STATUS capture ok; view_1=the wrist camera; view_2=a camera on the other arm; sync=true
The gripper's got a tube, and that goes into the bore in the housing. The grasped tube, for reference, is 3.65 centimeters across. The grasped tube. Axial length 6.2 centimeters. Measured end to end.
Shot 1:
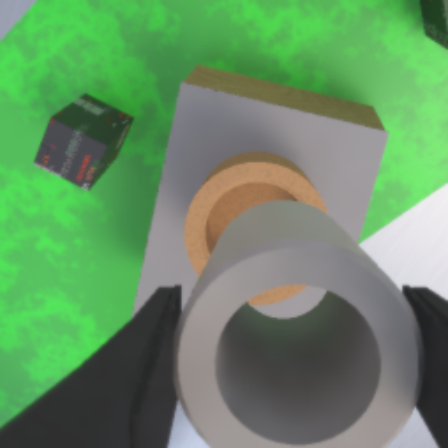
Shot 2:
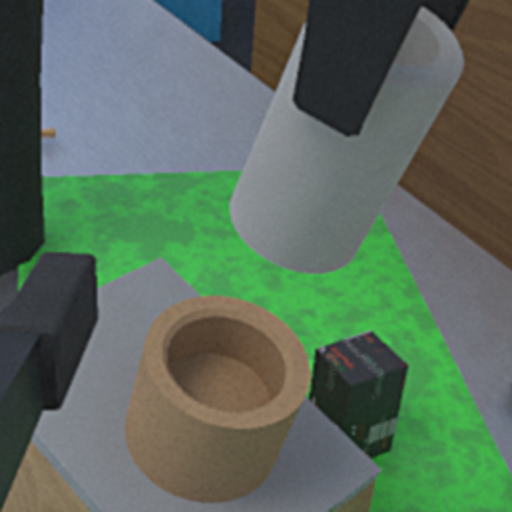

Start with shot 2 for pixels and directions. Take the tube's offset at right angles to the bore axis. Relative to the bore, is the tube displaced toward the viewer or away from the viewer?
Toward the viewer
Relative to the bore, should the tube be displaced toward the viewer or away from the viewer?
Away from the viewer
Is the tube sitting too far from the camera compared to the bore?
No
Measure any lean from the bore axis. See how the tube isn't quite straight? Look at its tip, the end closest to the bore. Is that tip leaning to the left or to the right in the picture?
Left
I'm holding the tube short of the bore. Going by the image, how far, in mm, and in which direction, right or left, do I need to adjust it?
5.0 mm, left
